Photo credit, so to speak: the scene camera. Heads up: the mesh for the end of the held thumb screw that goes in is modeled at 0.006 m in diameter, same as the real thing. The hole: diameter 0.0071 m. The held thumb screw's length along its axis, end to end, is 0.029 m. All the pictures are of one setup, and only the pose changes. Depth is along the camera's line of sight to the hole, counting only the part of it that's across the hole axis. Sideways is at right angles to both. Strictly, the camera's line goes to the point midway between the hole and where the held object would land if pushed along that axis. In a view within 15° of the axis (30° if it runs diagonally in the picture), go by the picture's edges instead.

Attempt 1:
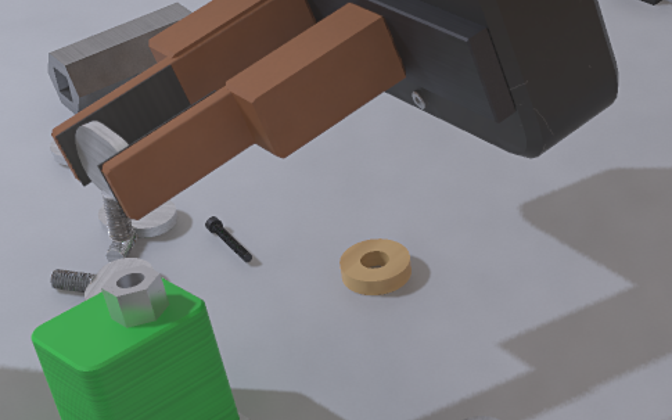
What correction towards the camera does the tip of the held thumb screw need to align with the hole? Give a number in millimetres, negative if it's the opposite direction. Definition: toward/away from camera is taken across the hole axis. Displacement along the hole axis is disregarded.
0.4

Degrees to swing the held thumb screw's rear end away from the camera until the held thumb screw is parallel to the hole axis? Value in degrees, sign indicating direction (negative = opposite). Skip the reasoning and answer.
9

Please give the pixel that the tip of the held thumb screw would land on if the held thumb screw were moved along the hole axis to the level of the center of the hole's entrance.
(134, 278)

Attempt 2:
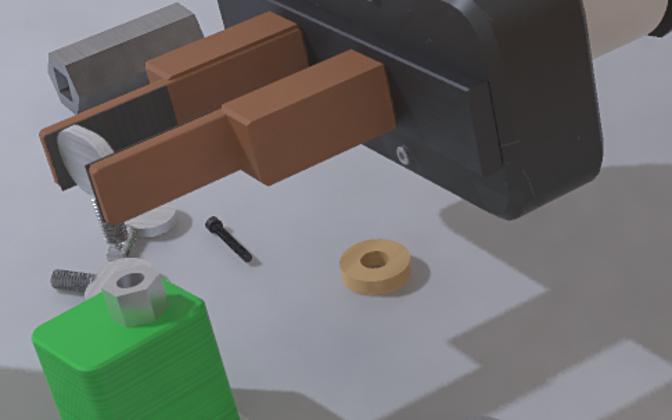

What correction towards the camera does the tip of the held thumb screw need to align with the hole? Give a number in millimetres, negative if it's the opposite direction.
0.0

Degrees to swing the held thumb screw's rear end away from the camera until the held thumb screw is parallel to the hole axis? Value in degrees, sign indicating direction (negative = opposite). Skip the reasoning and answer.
0

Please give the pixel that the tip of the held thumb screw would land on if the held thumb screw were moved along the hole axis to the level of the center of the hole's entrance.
(130, 280)

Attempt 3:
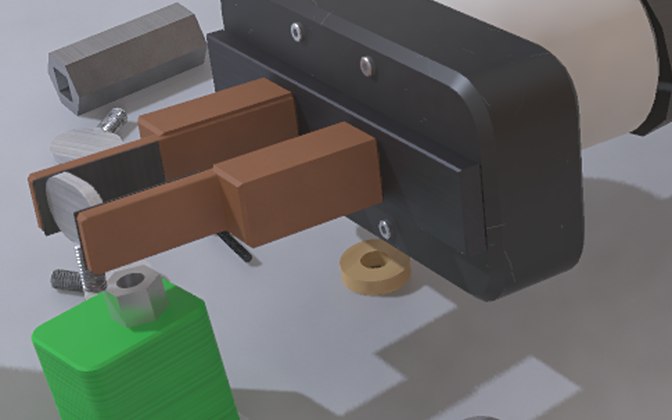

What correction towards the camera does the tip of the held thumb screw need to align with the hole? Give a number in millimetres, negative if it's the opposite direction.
-2.4

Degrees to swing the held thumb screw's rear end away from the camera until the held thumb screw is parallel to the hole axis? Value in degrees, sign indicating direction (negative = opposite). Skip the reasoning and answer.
-1

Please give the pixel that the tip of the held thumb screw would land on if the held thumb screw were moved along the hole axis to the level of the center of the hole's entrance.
(97, 295)

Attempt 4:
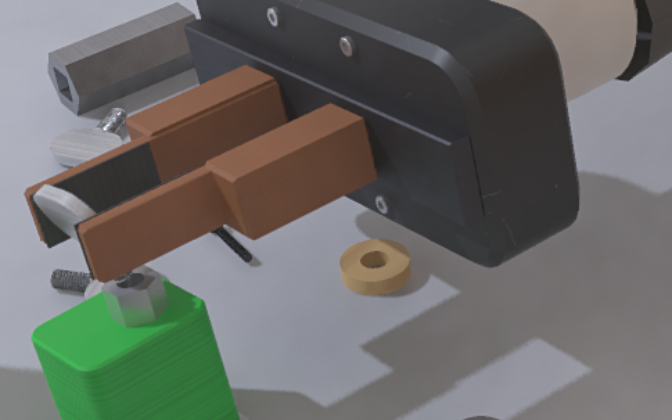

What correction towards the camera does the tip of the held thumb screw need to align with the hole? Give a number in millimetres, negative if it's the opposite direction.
1.9

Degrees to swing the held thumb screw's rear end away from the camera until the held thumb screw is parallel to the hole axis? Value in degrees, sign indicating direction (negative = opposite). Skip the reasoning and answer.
6

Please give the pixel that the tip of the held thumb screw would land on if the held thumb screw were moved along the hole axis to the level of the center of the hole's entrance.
(124, 278)

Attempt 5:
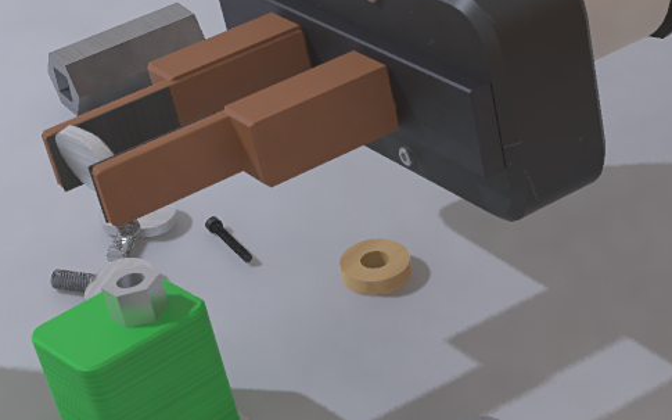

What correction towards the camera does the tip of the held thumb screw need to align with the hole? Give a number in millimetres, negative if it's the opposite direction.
1.1

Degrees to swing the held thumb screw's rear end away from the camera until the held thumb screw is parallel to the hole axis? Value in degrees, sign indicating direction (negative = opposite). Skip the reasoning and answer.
3

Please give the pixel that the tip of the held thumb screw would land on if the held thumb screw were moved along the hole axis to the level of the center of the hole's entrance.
(143, 274)

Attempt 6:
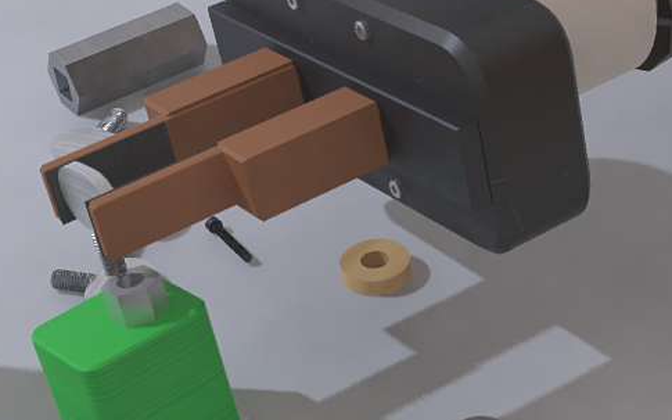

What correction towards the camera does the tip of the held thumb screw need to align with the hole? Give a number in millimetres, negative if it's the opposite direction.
5.8

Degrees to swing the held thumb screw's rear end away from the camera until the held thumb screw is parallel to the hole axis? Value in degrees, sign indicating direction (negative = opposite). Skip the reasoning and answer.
0

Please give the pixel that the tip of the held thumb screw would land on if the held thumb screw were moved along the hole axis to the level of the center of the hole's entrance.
(116, 273)

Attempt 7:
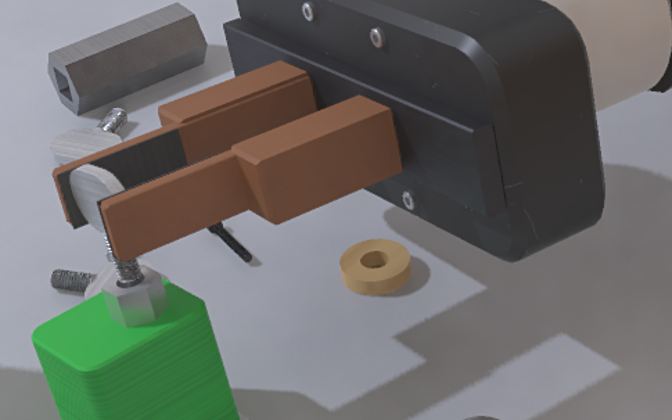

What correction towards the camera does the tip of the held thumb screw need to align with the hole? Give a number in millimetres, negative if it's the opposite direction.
0.3

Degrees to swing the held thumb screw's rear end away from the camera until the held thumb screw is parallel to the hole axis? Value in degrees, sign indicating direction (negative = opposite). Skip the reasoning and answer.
-5

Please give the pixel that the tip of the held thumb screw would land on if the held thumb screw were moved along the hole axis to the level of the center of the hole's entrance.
(131, 279)

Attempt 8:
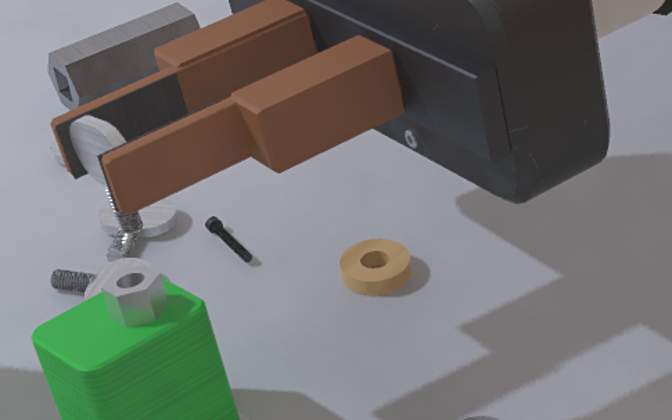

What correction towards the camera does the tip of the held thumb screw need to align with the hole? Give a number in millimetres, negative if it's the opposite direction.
3.2

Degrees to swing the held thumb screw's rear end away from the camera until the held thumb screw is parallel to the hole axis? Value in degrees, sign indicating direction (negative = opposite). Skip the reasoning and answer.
-3

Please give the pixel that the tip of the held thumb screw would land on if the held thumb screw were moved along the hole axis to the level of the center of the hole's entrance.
(145, 269)
